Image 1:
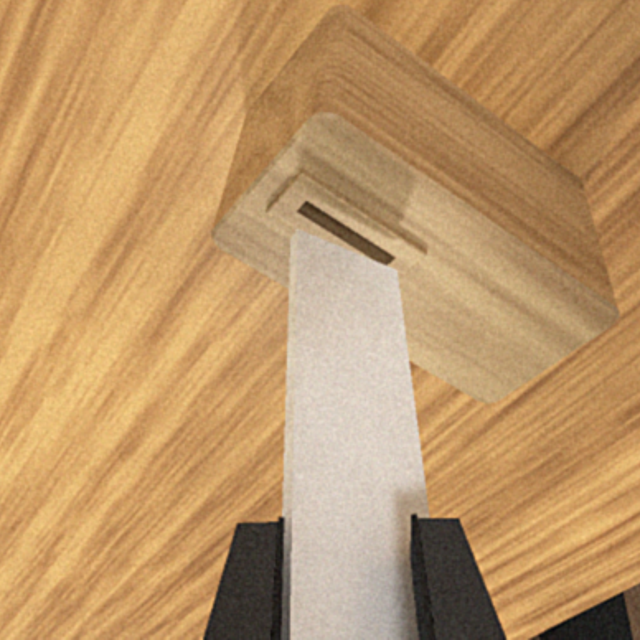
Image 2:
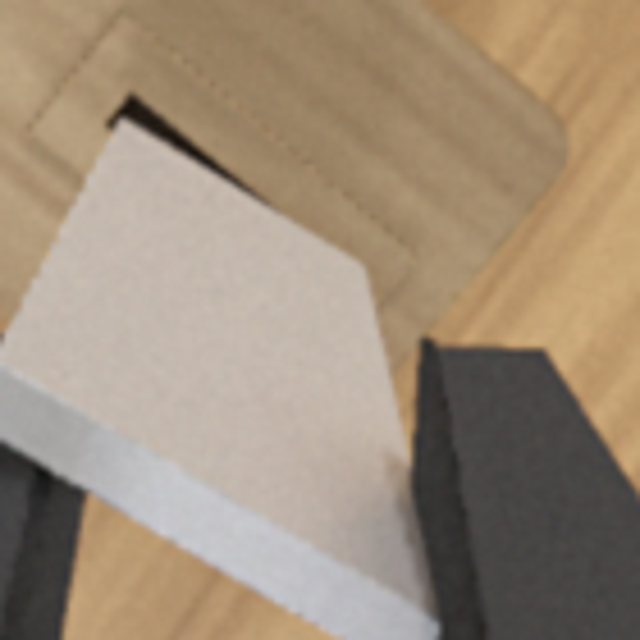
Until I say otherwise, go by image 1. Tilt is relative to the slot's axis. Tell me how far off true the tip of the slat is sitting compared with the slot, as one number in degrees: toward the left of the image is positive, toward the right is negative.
5.3°

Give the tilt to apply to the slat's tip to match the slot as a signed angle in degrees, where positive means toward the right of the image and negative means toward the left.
+5.3°

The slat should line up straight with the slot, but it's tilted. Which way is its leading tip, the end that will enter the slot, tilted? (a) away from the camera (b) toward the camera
a

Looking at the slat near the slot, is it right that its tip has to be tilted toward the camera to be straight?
Yes

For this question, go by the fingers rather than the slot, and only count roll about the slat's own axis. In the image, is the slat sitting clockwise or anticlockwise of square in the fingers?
clockwise

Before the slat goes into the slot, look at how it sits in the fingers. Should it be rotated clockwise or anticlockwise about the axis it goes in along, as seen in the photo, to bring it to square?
It should be rotated anticlockwise.

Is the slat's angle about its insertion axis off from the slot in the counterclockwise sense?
Yes.

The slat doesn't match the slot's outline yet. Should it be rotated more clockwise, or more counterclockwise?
It should be rotated more clockwise.
